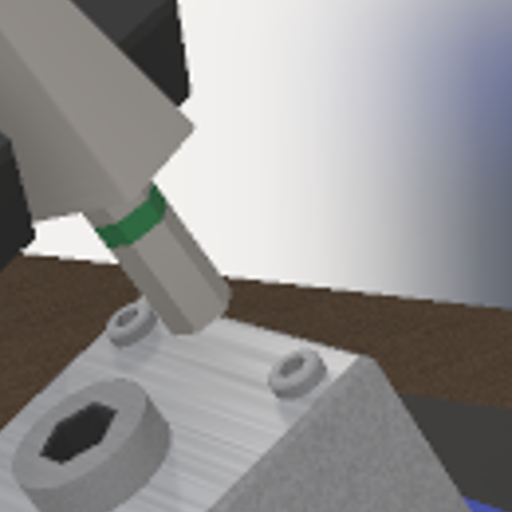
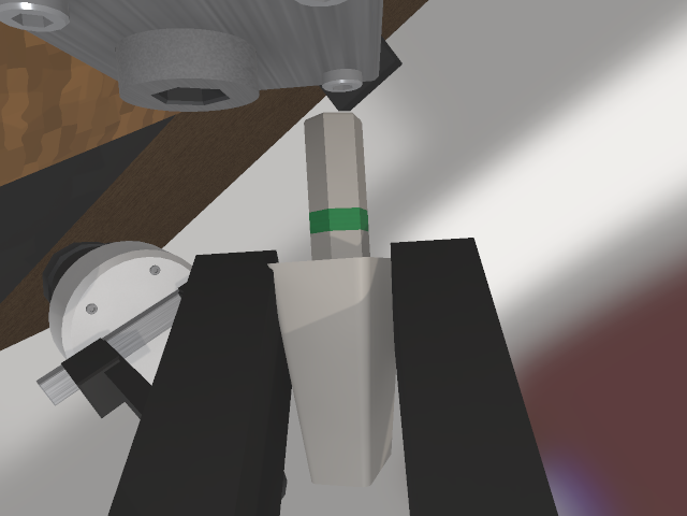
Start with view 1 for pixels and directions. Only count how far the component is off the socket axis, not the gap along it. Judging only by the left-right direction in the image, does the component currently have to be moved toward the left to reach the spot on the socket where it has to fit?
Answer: Yes
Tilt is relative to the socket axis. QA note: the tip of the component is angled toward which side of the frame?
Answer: Right
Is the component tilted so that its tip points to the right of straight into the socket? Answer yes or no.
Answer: yes
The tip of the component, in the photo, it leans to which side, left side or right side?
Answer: right
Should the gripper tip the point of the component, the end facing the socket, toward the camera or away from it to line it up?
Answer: Away from it
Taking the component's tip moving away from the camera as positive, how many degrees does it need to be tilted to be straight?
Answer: 5°
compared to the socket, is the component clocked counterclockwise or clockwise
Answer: counterclockwise
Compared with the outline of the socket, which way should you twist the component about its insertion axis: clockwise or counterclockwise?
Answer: Twist it clockwise.
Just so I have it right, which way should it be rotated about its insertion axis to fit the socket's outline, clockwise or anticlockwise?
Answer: Clockwise
